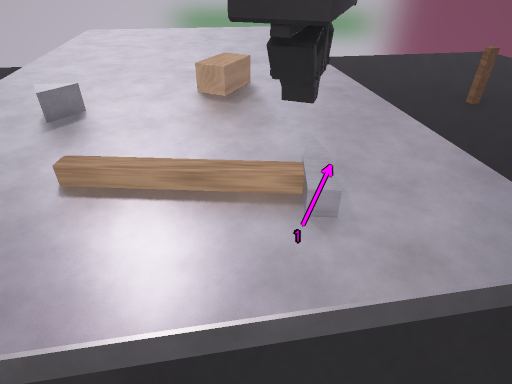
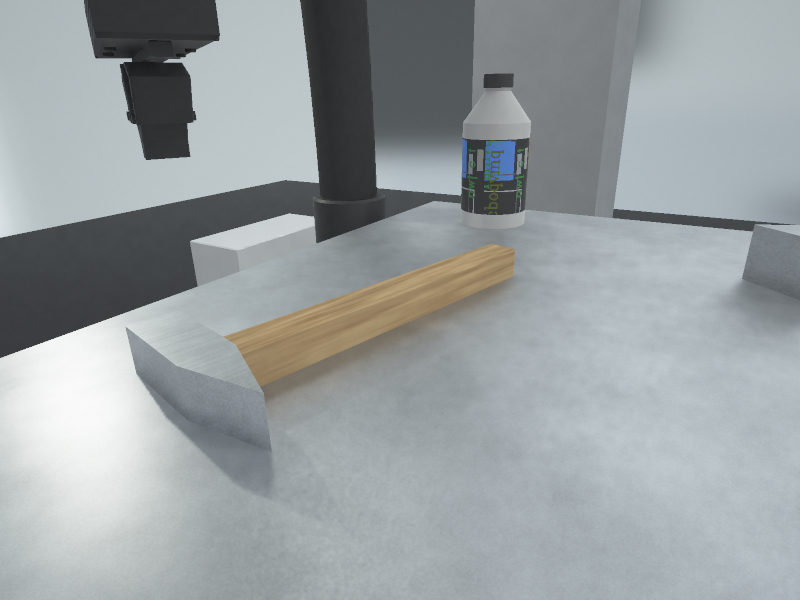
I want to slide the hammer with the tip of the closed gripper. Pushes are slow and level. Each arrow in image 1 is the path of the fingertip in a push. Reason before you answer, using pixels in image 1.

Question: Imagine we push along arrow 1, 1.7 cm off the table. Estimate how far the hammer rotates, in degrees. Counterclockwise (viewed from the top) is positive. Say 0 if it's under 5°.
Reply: Center of mass: [299, 176]
Path: [303, 224] to [330, 166]
Looking along the push, its line passes 2.4 cm right of the center of mass.
Pushing on the right turns it counterclockwise.
Answer: 46
